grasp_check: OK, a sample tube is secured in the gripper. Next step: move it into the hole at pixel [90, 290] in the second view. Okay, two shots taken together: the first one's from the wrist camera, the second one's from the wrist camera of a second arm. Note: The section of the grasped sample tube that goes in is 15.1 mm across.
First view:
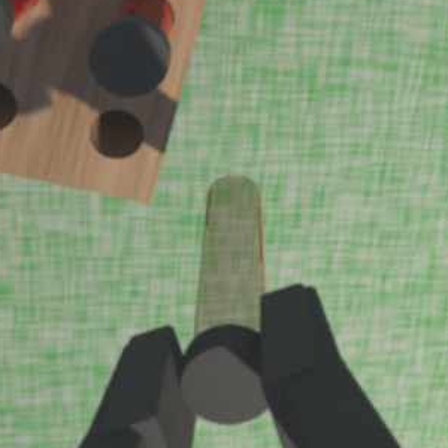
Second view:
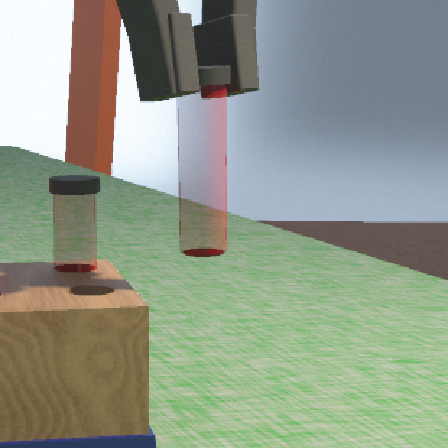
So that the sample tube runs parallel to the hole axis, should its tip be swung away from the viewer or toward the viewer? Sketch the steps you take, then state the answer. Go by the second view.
If it were straight, the sample tube would be seen about 79° from end-on
It's seen about 77° from end-on
Its rear end leans 79 - 77 = 2° toward the viewer, so its tip points away from the viewer
Answer: toward
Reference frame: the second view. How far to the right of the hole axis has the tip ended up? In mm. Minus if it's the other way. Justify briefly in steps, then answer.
Tip at [203, 252], hole at [90, 290]
Gap along the axis ≈ 11.9 mm
Pushed straight in, it lands at [203, 288]
Its miss has a component of 112.8 px to the right
Scale that way ≈ 3.11 px/mm
Offset = 112.8 / 3.11 = 36.3 mm
Answer: 36.3
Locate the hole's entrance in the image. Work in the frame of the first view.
[116, 134]
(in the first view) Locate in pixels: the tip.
[234, 197]
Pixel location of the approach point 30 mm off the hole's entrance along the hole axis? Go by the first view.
[96, 194]
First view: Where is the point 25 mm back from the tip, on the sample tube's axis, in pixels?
[232, 259]
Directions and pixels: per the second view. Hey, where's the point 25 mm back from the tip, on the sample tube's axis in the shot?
[202, 175]
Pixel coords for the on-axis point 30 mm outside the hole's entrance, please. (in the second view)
[89, 198]
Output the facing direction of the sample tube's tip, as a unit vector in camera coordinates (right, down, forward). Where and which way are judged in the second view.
[0.05, 0.98, 0.21]
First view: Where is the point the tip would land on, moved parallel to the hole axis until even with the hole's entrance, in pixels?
[233, 173]
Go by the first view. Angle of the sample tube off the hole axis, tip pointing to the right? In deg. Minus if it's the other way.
2
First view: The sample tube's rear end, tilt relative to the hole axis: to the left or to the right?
left
